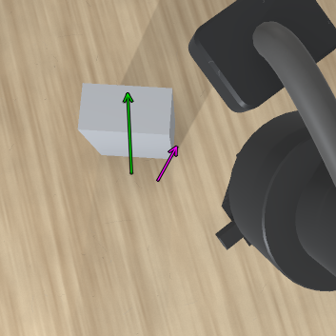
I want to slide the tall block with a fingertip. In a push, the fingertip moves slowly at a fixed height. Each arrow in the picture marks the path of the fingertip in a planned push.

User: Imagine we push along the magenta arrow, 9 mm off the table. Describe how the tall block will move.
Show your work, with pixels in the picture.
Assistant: The push goes from [157, 180] to [176, 147].
In the picture, it goes mostly up.
The center of mass is at [132, 125]. Projected to the push's height, it's at [137, 136].
The push's line passes right of the center of mass.
Pushing up, right of the center of mass, turns it counterclockwise.
Answer: It slides, and turns counterclockwise by about 20° (seen from above).
